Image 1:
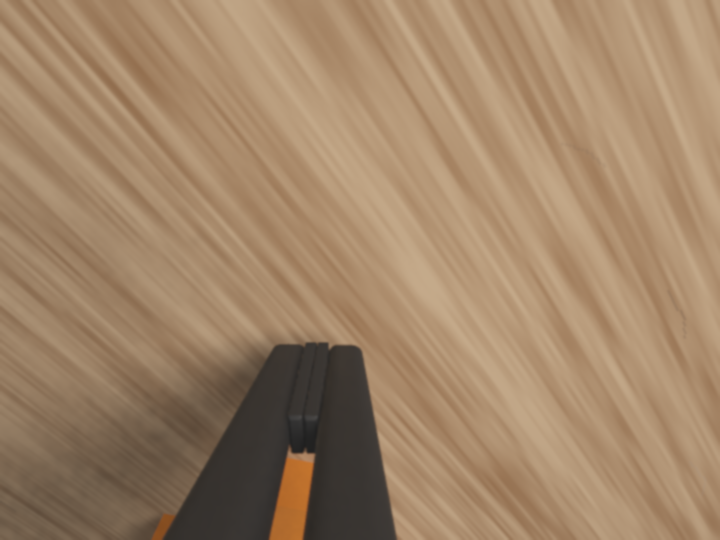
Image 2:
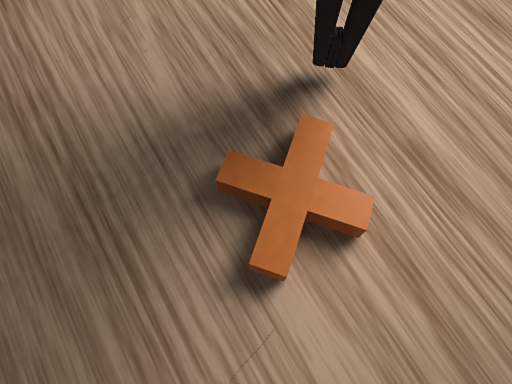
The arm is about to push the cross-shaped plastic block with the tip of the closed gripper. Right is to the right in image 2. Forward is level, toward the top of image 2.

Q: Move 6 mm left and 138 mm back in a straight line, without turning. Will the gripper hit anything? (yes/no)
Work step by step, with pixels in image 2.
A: Path of the gripper's tip: (329, 62) to (339, 323)
Height above the table: 9 mm to 9 mm
After 37 mm, a finger hits the cross-shaped plastic block at (317, 118).
Answer: yes
